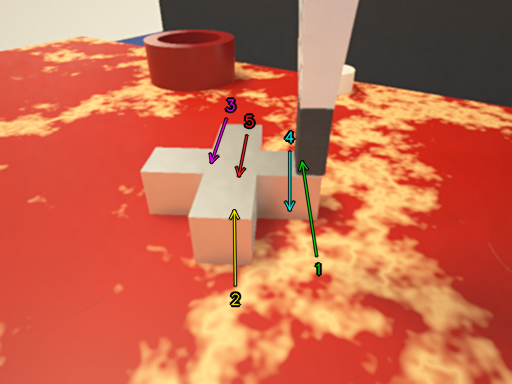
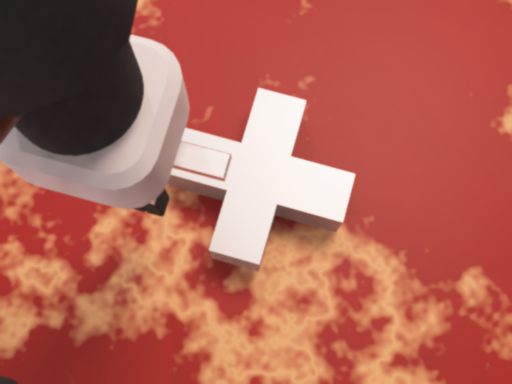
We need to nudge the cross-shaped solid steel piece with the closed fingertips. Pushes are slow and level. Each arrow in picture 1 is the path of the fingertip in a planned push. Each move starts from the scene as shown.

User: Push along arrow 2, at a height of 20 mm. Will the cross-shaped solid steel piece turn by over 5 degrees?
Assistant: No

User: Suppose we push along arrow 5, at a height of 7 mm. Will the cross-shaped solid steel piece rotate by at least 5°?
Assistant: No
